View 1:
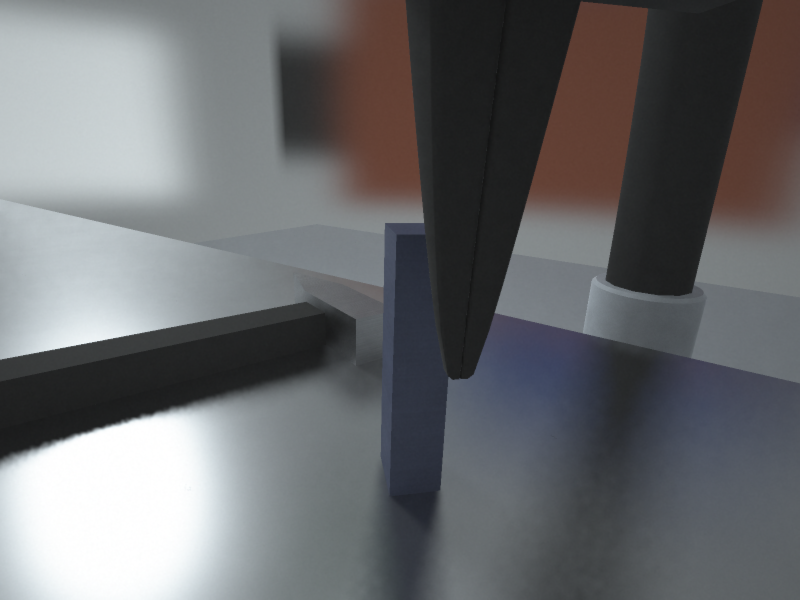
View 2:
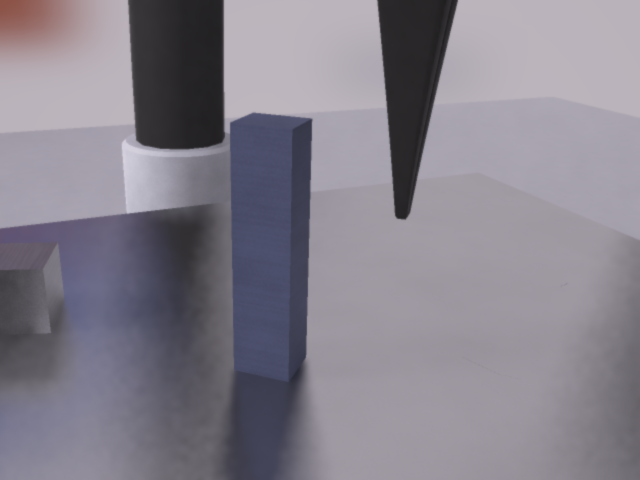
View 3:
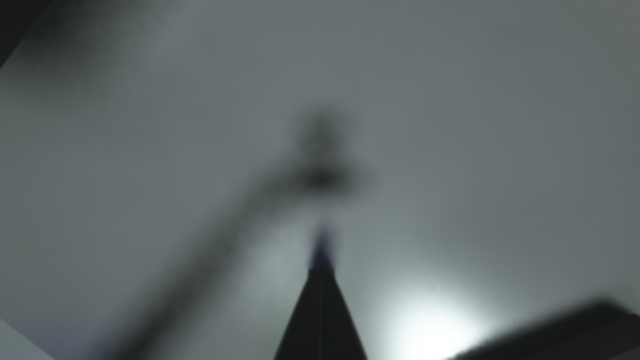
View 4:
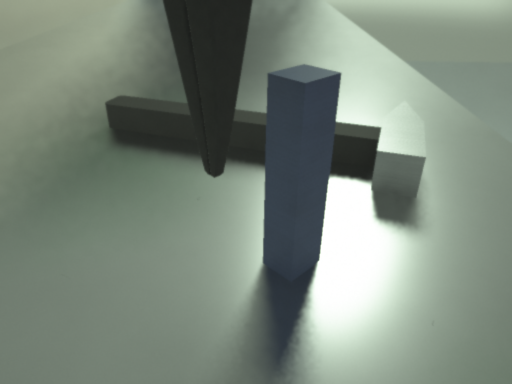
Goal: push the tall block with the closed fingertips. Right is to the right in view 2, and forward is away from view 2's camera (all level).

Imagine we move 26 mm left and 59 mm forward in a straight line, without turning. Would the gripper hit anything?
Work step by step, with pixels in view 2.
Path of the gripper's tip: [402, 217] to [327, 169]
Height above the table: 70 mm to 70 mm
Nothing is in the way.
Answer: No
